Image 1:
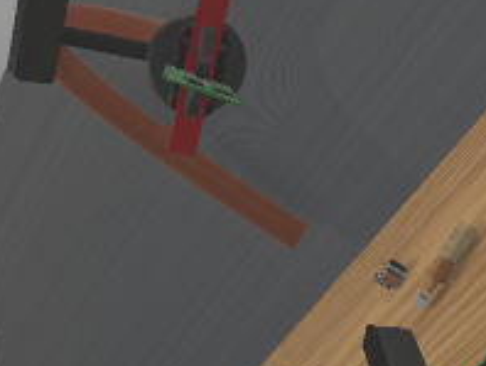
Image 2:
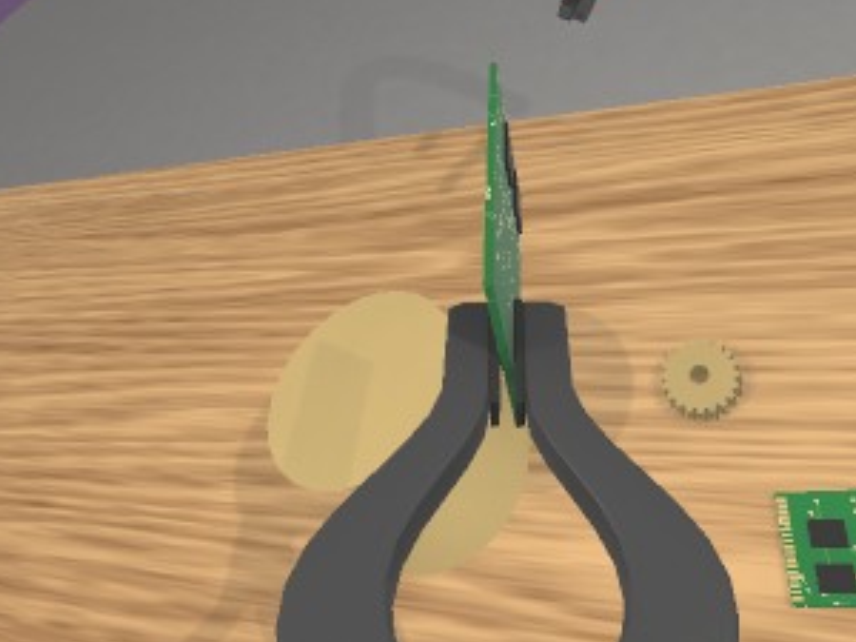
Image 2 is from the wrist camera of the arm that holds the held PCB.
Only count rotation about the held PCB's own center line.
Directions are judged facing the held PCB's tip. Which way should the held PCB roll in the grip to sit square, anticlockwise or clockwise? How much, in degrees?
Anticlockwise, 8 degrees

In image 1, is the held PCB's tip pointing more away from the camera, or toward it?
Toward

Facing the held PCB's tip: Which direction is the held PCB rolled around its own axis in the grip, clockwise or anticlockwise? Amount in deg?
Clockwise, 8 degrees

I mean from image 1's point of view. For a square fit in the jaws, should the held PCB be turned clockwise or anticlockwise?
Anticlockwise

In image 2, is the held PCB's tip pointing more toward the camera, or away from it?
Away
